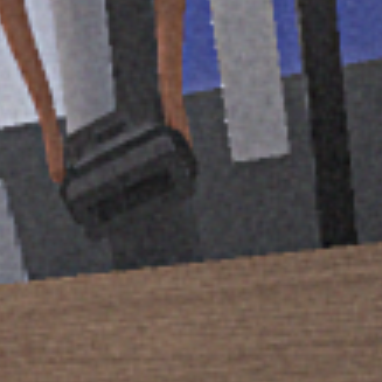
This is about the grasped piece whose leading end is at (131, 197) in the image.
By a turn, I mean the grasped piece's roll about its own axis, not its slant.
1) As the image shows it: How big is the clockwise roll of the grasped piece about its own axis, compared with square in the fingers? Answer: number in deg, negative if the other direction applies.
-19.1

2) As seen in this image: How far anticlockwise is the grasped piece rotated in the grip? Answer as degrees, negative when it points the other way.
19.1

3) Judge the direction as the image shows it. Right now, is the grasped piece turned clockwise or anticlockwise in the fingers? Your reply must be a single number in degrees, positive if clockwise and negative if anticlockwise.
-19.1

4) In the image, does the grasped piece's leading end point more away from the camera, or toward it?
toward

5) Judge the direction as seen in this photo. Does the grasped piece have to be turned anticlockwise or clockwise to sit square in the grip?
clockwise
